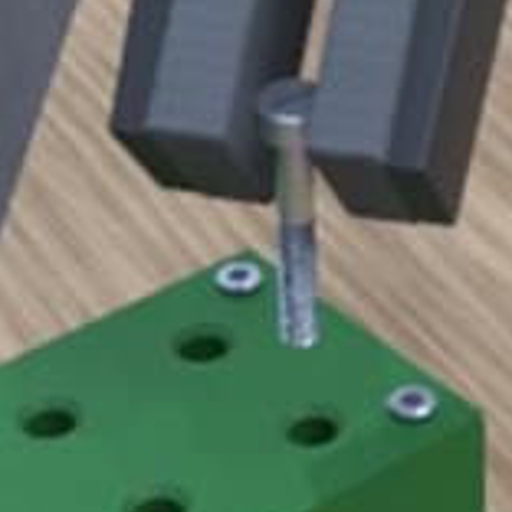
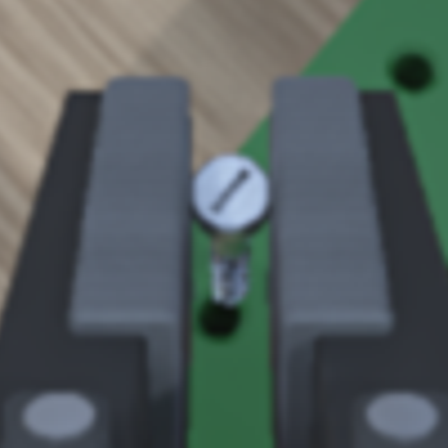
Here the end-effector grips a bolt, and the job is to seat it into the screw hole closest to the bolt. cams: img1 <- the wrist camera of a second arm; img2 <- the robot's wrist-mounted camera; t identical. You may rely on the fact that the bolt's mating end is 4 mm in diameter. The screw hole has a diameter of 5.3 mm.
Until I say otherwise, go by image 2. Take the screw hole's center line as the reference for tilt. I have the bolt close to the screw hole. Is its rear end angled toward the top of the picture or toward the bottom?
Top
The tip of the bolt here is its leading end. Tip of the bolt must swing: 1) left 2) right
1
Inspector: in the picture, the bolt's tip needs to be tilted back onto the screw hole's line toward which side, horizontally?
Left
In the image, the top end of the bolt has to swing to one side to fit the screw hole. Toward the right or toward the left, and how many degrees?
Toward the right, 2°
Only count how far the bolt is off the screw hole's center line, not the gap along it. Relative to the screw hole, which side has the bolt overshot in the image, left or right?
Right
